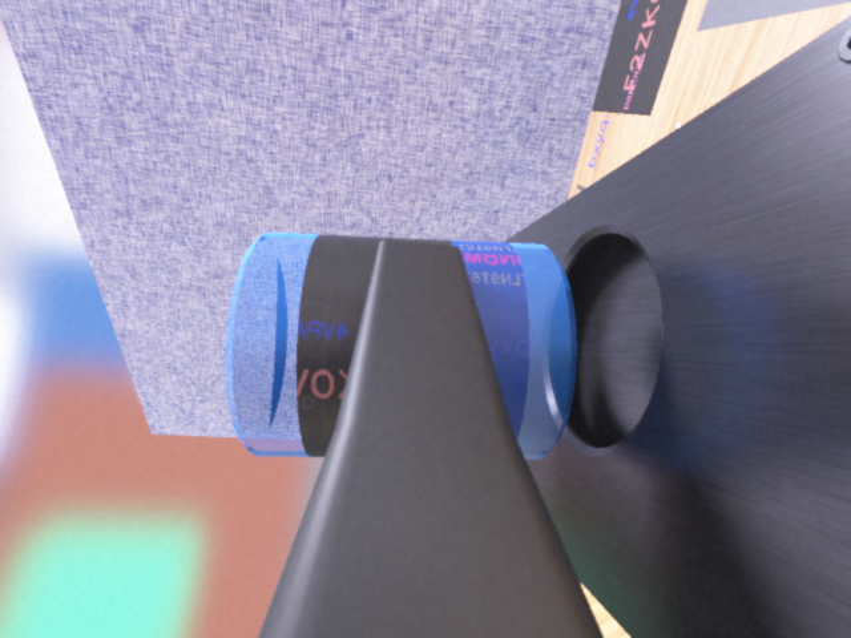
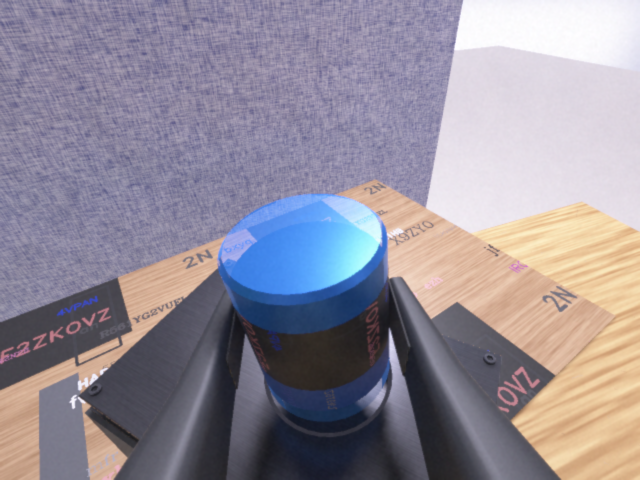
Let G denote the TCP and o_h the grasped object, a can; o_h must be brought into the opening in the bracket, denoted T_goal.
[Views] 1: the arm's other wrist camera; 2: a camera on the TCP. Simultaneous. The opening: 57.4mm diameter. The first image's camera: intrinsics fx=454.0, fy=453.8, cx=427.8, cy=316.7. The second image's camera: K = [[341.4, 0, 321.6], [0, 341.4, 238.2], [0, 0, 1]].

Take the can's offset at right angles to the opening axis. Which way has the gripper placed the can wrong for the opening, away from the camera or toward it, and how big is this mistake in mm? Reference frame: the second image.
Toward the camera, 4.7 mm.

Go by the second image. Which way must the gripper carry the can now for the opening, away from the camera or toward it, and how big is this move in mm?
Away from the camera, 4.7 mm.

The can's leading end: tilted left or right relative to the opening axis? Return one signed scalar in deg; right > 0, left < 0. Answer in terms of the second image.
+5

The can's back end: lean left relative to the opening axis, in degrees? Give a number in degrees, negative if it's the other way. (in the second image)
+5

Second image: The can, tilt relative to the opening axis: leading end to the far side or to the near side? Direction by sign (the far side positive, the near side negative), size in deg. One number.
0
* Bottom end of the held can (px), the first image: (538,350)
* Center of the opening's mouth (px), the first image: (587,338)
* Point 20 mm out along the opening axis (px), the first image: (517,332)
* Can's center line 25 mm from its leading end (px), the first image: (443,347)
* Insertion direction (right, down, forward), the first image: [0.99, 0.08, 0.15]
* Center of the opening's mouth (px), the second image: (327,368)
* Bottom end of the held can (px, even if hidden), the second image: (327,360)
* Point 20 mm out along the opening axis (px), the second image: (326,343)
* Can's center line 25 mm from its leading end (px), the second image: (319,324)
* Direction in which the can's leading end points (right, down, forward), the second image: [0.13, 0.78, 0.61]
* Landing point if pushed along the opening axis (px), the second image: (327,377)
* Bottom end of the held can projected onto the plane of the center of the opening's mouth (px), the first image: (590,354)
